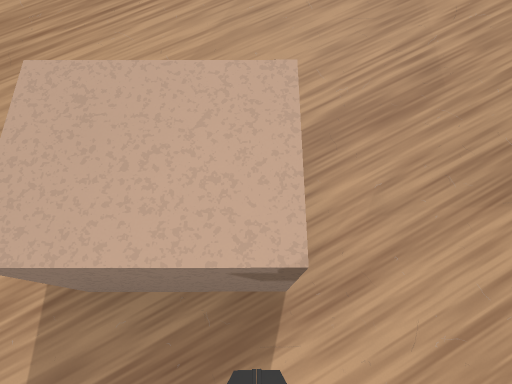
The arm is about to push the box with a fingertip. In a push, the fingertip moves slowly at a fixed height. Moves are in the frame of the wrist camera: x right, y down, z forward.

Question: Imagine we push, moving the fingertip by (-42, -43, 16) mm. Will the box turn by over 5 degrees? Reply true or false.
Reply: true

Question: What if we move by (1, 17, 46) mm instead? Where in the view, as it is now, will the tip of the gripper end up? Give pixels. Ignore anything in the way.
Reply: (258, 359)

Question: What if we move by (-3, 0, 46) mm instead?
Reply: (250, 323)
